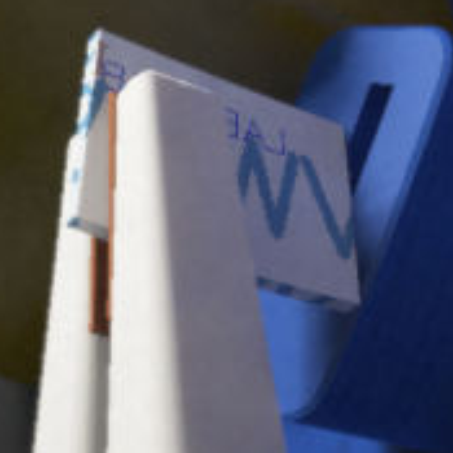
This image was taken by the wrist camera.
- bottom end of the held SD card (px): (346, 215)
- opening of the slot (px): (342, 191)
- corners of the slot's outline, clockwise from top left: (370, 82), (394, 84), (309, 304), (287, 295)
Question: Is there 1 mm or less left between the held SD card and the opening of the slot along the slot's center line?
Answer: yes
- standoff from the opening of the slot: 0.4 mm
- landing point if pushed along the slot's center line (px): (349, 216)
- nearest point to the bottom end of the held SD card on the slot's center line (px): (339, 190)
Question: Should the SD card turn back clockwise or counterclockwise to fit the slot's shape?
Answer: clockwise
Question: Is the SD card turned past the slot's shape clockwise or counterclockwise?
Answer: counterclockwise
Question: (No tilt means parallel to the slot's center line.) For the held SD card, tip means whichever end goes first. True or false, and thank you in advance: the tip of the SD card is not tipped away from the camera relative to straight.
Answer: True
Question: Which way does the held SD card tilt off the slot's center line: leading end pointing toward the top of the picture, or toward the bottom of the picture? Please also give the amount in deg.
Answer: up, 3 deg
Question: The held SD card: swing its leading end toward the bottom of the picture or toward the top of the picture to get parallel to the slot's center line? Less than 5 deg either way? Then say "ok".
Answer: ok
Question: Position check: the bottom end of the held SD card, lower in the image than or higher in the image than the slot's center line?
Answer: lower
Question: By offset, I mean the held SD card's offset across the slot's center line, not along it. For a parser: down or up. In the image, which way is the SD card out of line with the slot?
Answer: down
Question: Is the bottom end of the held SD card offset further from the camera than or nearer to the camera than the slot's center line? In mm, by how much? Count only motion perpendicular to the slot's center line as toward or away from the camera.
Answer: nearer, 3.1 mm
